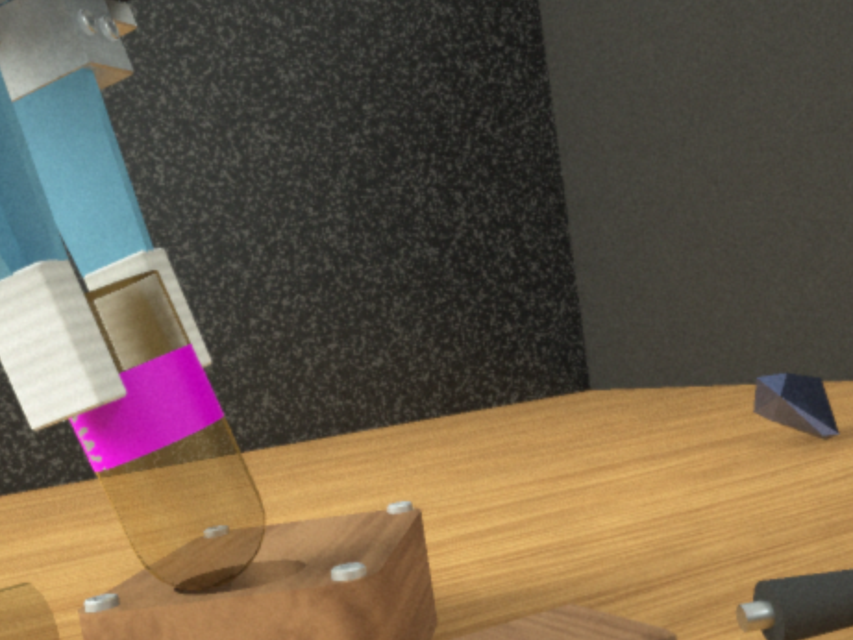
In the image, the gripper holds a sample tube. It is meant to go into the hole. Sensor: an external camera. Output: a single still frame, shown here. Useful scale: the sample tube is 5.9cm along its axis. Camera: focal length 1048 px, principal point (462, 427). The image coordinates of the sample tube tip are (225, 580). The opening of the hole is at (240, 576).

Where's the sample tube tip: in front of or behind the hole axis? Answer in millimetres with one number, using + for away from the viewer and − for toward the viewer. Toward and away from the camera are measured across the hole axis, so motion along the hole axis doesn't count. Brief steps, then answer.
Leading end at (225, 580), hole at (240, 576)
Gap along the axis ≈ 0.8 mm
Pushed straight in, it lands at (225, 584)
Its miss has a component of 5.4 px toward the viewer
Scale that way ≈ 0.97 px/mm
Offset = 5.4 / 0.97 = 5.6 mm
Answer: -5.6

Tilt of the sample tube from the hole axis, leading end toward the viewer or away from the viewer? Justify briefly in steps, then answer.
If it were straight, the sample tube would be seen about 79° from end-on
It's seen about 78° from end-on
Its upper end leans 79 - 78 = 1° toward the viewer, so its leading end points away from the viewer
Answer: away

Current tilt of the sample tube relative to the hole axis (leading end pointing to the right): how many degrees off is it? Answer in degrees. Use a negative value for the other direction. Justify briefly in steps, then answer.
Leading end at (225, 580)
50 mm back along its center line: (112, 341)
If it were straight, that would be at (182, 322)
The difference has a component of 71.4 px to the left
At about 5.57 px/mm, that's 71.4 / 5.57 = 12.8 mm
Its upper end leans asin(12.8 / 50) = 15° that way, so its leading end points to the right
Answer: 15
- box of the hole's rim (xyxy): [173, 560, 305, 594]
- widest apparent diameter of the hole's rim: 134 px
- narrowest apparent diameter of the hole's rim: 25 px
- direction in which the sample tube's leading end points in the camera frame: [0.38, 0.91, 0.17]
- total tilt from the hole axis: 15°
